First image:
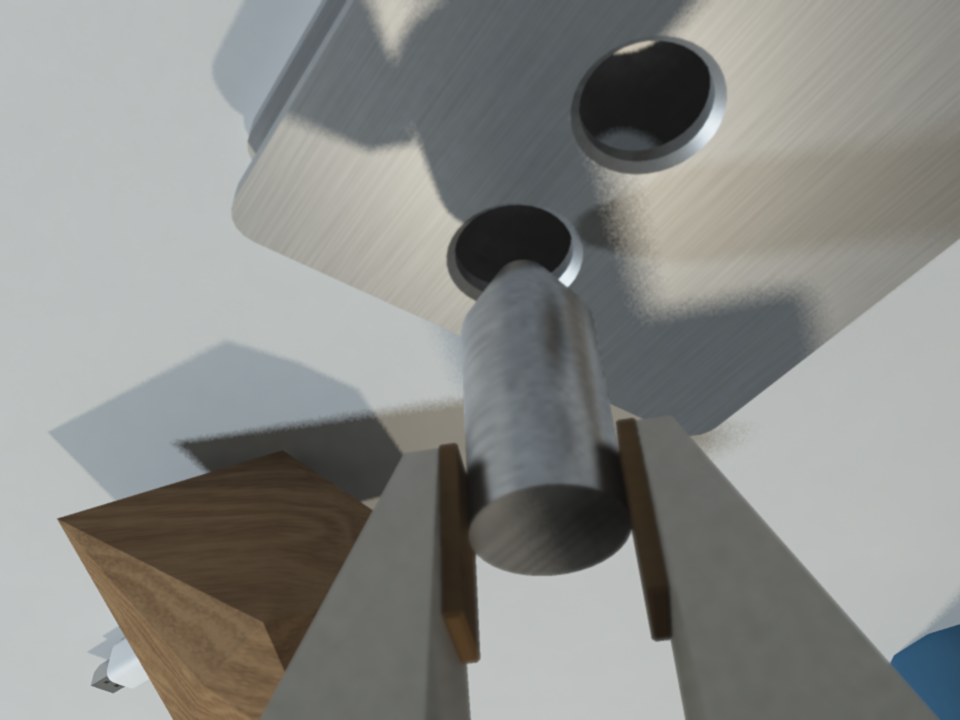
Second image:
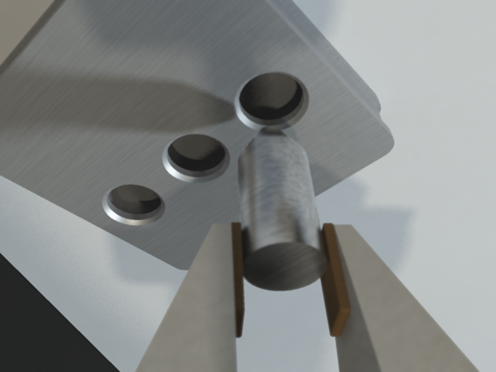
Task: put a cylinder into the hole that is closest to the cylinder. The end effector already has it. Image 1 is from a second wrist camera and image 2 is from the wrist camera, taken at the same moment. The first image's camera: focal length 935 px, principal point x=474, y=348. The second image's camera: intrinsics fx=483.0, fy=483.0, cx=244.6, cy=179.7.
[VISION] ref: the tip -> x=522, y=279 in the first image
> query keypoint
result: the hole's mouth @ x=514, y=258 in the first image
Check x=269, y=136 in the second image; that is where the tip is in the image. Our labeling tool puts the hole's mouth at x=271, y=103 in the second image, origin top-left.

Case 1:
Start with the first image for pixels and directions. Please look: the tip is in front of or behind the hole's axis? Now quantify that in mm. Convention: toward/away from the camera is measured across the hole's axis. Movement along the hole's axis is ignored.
In front, 4.4 mm
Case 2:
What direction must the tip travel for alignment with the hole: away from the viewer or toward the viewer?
Away
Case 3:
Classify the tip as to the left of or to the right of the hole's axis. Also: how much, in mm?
Right, 0.8 mm
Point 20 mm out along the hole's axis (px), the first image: x=523, y=342
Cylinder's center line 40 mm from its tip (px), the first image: x=545, y=487
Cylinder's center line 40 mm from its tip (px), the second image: x=281, y=244
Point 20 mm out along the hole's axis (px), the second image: x=277, y=146
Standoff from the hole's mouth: 10.6 mm
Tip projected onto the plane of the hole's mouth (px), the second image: x=266, y=114
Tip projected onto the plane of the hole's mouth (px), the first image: x=517, y=237
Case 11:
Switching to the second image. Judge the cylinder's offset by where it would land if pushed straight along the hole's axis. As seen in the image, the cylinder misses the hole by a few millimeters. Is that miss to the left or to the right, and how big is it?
To the left, 1.9 mm
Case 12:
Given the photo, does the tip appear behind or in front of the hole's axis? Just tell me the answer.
Behind
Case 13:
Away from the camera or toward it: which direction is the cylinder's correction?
Toward the camera.
